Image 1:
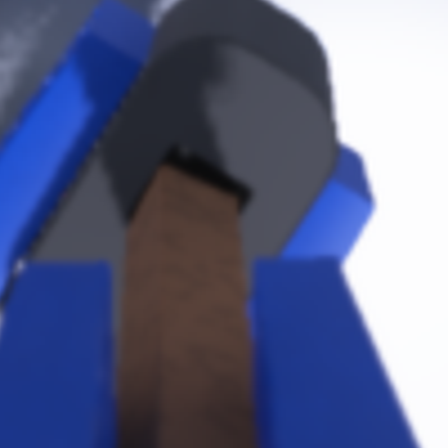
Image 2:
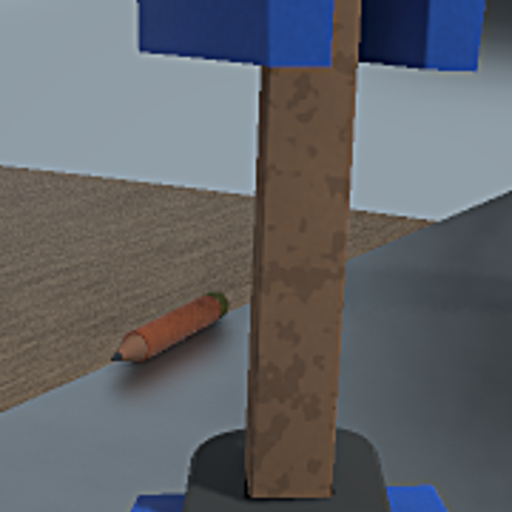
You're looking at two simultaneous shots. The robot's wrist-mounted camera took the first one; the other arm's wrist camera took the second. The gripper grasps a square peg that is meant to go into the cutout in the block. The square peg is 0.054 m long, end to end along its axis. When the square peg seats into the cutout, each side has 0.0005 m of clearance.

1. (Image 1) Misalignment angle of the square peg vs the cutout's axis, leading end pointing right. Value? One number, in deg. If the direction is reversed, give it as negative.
-4

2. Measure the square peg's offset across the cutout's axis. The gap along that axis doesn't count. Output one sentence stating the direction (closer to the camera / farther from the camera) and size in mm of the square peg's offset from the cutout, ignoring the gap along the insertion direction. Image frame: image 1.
The square peg is 1 mm farther from the camera.

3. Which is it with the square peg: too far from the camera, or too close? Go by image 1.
Too far from the camera, 1 mm.

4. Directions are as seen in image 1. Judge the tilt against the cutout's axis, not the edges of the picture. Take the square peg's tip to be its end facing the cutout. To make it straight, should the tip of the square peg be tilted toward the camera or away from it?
The tip should be tilted 2° away from the camera.

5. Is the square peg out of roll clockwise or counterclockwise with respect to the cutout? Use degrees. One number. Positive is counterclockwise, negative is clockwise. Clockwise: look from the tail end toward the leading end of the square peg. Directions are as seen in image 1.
5
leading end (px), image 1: (181, 218)
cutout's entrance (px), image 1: (190, 205)
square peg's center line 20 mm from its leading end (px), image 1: (183, 308)
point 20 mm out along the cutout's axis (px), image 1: (176, 282)
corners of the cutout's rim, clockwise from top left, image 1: (174, 140), (257, 190), (205, 268), (123, 218)
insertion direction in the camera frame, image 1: [0.05, -0.18, 0.98]
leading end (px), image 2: (286, 481)
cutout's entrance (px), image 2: (287, 480)
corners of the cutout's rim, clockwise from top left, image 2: (243, 464), (329, 461), (334, 497), (241, 500)
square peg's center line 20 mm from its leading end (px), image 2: (297, 272)
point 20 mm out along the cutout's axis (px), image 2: (280, 273)
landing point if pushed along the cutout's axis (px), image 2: (287, 485)
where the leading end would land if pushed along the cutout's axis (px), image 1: (181, 216)

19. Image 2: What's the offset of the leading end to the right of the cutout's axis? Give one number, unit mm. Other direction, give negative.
0
